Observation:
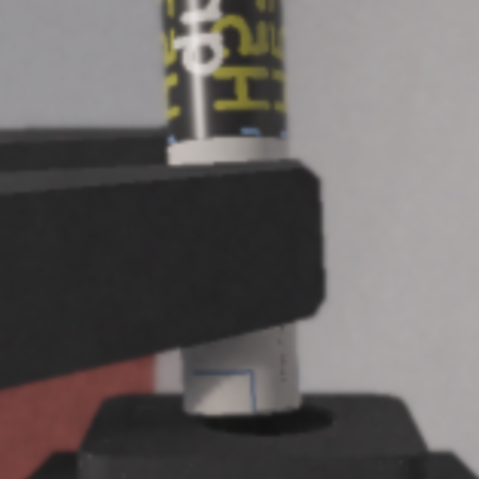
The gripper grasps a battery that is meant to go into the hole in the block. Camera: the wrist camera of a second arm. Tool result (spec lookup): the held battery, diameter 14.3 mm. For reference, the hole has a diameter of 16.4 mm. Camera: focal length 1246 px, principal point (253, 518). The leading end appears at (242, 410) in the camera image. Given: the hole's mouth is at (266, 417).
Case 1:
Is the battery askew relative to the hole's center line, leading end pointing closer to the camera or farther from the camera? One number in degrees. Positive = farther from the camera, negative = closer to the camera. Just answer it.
-9

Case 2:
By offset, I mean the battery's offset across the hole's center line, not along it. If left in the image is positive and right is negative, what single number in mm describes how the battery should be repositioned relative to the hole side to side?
-3.0 mm

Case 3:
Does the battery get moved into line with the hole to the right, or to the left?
right

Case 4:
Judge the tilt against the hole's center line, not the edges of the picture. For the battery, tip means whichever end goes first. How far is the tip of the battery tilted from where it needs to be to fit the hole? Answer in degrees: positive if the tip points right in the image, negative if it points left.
+3°

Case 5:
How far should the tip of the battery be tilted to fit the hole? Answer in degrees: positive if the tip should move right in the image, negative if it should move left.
-3°
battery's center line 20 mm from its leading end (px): (233, 243)
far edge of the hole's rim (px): (266, 402)
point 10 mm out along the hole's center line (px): (266, 337)
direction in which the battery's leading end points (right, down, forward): [0.05, 0.98, 0.17]
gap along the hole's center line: 1.2 mm
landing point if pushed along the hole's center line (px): (242, 419)
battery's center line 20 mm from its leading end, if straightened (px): (241, 243)
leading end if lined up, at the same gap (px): (266, 408)
